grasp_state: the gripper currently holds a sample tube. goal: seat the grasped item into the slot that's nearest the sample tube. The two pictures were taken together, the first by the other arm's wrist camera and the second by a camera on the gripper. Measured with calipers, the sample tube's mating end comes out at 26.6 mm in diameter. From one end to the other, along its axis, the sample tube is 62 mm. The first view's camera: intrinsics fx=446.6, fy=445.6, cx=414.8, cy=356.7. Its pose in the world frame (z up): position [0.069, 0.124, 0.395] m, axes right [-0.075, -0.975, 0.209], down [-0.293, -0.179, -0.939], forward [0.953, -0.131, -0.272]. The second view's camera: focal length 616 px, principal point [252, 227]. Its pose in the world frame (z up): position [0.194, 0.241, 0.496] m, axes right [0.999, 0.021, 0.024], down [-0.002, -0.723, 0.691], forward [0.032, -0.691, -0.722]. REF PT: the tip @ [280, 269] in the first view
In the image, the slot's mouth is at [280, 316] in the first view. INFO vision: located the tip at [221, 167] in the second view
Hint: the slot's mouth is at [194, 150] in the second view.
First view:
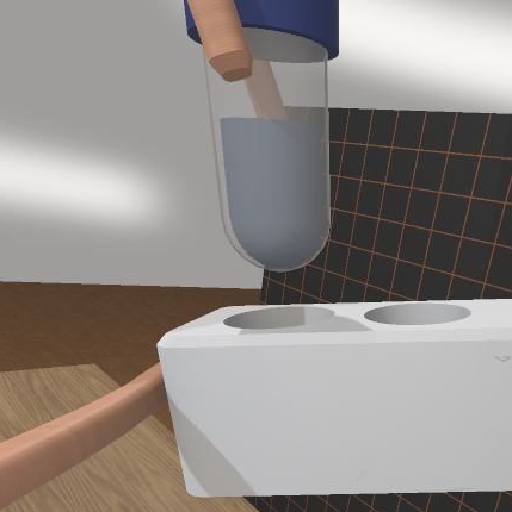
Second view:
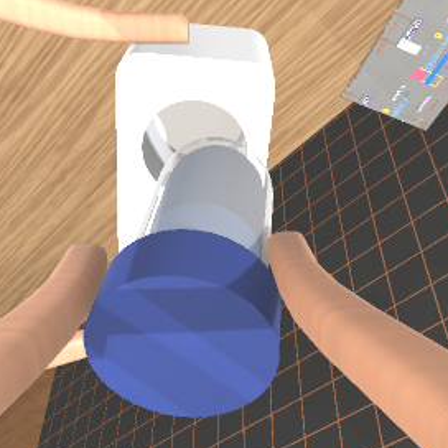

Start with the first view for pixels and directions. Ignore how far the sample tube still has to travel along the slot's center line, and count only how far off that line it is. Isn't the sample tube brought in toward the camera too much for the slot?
No
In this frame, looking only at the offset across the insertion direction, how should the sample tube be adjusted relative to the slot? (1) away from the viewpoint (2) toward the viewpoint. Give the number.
2
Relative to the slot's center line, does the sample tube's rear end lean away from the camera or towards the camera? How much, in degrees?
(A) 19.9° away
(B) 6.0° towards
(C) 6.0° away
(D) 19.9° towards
B
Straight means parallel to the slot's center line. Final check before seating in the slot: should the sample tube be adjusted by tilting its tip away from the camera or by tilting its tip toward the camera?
It should be adjusted by tilting its tip 6.0° toward the camera.
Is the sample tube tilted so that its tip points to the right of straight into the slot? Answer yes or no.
no
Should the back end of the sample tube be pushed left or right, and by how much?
Left, 2.9°
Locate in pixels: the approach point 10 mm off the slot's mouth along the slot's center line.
[276, 277]
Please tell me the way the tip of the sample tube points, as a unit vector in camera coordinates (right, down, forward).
[-0.05, 0.93, 0.37]
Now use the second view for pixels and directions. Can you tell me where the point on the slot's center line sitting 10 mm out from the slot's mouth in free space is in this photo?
[192, 166]
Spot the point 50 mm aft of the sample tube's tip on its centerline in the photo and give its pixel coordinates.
[191, 302]
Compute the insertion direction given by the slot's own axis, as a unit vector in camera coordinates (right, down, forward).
[-0.03, -0.50, 0.87]
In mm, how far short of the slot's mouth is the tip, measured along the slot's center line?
11.2 mm
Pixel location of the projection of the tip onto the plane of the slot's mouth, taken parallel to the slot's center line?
[221, 149]
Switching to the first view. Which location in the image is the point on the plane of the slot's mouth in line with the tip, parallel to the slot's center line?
[285, 311]
